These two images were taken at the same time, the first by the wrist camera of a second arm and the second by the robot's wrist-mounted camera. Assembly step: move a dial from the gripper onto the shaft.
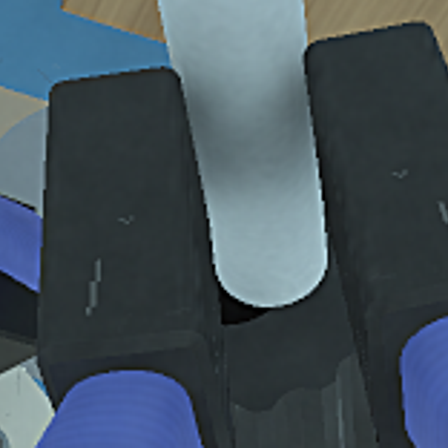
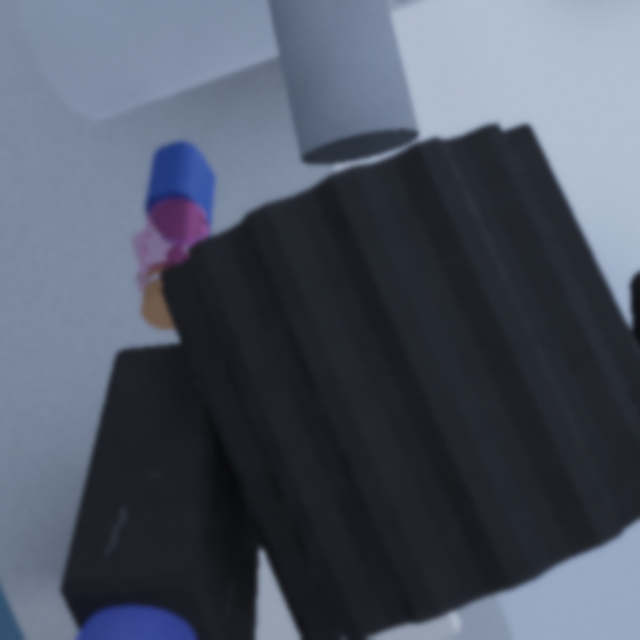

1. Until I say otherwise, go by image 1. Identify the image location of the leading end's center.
[229, 283]
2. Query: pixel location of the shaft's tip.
[271, 259]
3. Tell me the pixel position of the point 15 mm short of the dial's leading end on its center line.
[248, 407]
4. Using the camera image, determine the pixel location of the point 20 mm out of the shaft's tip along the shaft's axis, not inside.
[291, 389]
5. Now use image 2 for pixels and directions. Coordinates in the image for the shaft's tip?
[360, 147]
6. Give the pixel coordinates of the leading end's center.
[350, 216]
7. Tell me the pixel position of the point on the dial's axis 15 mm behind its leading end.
[461, 471]
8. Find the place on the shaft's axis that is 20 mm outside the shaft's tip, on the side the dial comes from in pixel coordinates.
[439, 489]
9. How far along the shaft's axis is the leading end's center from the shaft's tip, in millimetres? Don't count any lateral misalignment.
4.2 mm
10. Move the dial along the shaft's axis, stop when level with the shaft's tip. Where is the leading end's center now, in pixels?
[334, 142]
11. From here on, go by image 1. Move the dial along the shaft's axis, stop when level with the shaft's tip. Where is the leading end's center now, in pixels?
[222, 251]
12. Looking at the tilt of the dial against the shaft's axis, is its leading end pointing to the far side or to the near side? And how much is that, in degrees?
10 degrees to the far side
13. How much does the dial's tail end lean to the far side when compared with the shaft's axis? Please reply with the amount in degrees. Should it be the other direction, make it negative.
-10
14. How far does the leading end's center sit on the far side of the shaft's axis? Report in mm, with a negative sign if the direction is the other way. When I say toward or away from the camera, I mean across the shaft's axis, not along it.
1.3
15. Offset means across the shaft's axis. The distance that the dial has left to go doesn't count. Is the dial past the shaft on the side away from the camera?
Yes
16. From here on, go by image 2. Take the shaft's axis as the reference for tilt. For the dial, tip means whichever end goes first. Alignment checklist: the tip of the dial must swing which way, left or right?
right
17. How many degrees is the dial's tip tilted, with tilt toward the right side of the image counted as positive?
-10°
